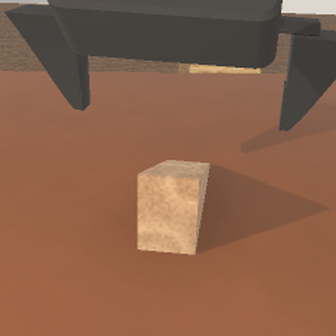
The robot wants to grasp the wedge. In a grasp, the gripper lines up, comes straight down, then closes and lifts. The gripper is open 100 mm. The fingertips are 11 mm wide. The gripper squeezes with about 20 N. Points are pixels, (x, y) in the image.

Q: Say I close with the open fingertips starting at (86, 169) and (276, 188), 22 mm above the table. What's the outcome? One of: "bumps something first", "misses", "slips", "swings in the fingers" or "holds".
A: holds
